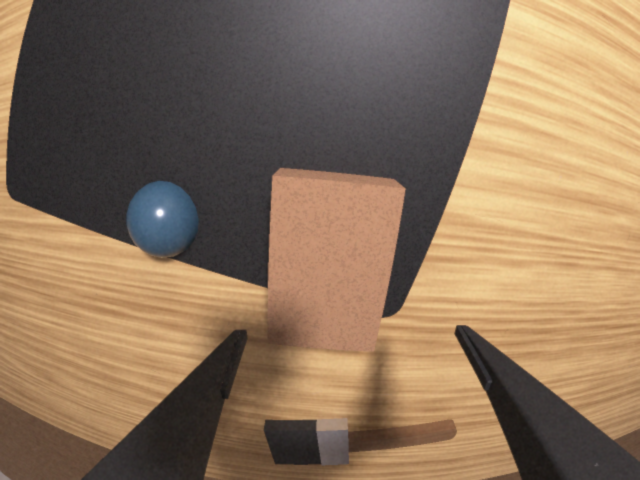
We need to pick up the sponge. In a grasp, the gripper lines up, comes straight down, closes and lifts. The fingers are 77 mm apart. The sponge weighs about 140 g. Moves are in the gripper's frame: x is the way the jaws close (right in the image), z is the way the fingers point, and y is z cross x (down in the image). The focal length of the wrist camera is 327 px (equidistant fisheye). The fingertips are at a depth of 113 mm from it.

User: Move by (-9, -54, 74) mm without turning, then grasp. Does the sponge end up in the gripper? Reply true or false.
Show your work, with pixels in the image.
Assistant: Open fingertips: (253, 158) and (401, 157)
Their height above the table: 13 mm
Way in: clear.
Between the pads: nothing. They close 5 mm to the side of it.
Answer: false
